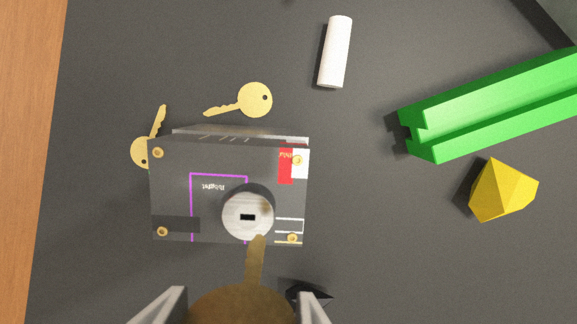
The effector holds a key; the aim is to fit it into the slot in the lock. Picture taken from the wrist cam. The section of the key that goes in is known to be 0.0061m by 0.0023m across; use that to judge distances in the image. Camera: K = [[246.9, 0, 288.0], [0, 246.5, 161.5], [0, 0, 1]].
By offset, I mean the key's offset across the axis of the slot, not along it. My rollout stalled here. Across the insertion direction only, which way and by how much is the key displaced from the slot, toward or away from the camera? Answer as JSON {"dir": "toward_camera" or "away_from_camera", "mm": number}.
{"dir": "away_from_camera", "mm": 1.1}
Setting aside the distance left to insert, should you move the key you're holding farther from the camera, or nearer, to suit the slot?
Nearer
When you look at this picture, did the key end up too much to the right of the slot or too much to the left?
right
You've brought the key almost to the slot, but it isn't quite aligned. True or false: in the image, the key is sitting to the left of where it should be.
False
